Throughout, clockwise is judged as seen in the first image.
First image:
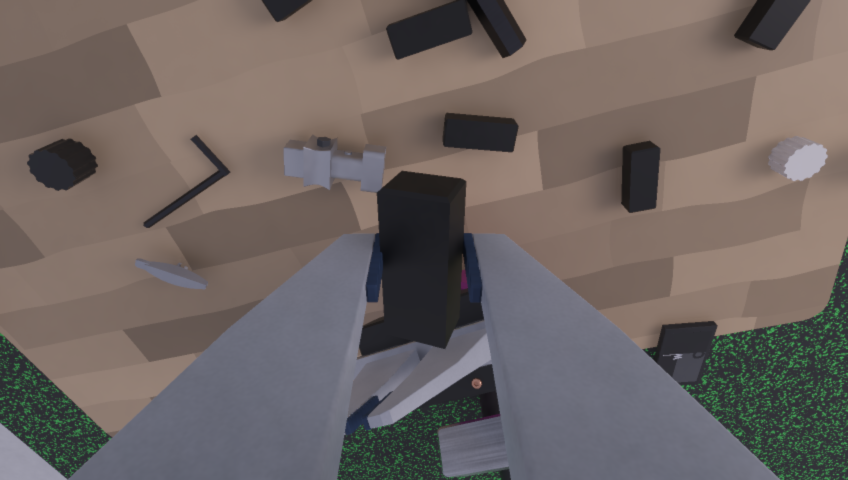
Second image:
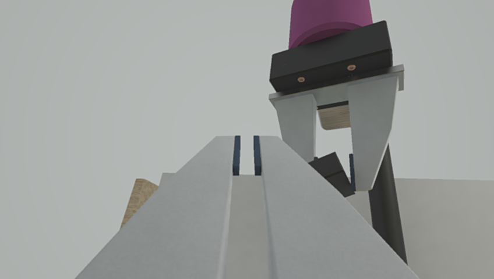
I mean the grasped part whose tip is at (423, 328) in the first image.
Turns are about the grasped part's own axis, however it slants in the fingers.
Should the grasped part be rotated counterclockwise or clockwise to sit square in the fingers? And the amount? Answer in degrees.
Counterclockwise, 20°
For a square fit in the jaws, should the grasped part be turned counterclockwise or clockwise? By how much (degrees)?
Counterclockwise, 20°
